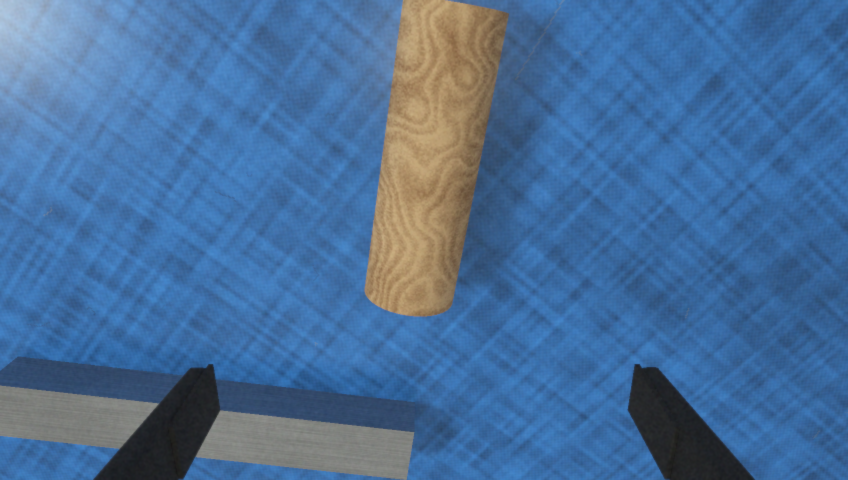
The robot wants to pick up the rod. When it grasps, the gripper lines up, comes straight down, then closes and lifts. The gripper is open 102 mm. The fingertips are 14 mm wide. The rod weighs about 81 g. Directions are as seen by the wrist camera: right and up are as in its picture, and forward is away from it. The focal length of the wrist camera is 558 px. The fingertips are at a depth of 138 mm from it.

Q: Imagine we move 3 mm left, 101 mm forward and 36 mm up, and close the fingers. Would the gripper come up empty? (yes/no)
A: no
